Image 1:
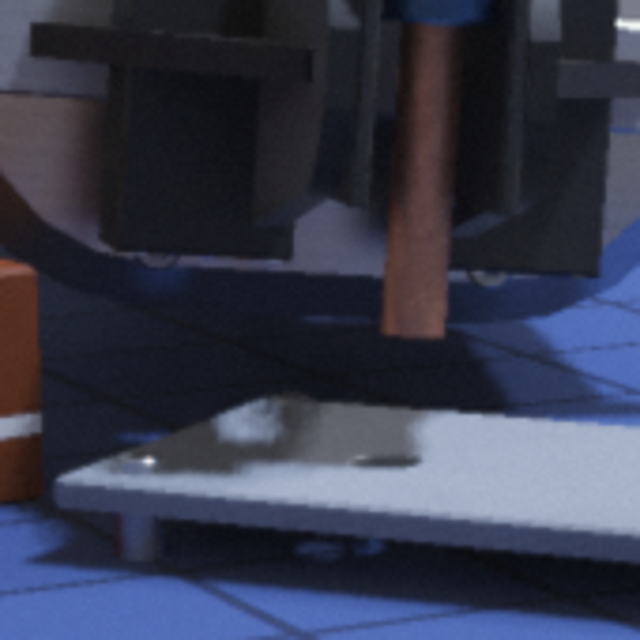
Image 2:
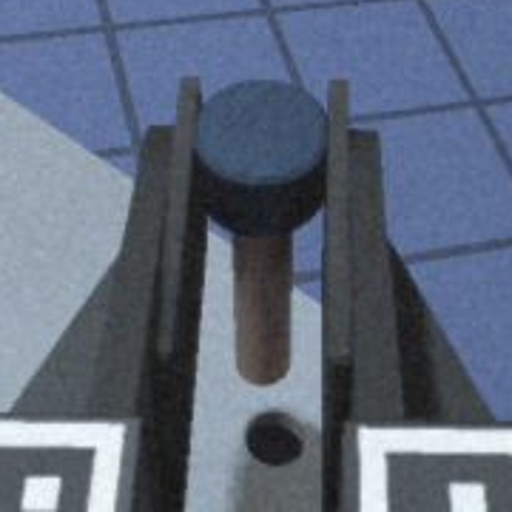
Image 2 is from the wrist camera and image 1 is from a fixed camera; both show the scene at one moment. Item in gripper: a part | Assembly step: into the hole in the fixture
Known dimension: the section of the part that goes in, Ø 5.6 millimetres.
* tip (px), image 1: (412, 334)
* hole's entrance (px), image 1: (384, 461)
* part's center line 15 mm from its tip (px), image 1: (423, 164)
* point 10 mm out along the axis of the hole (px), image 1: (383, 350)
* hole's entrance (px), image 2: (276, 436)
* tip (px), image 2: (263, 360)
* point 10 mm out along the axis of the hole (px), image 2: (286, 377)
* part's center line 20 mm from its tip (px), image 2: (262, 237)
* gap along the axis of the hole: 11.5 mm
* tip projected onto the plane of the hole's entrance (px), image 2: (253, 429)
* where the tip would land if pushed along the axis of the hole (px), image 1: (413, 461)
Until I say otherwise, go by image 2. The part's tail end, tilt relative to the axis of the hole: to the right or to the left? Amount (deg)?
5° left
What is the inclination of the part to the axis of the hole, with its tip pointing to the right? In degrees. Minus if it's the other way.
5
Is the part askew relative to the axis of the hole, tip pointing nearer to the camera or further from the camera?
further
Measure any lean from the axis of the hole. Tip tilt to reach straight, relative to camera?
5° toward the camera.
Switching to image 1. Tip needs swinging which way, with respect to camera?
Away from the camera.
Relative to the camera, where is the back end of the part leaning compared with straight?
Away from the camera
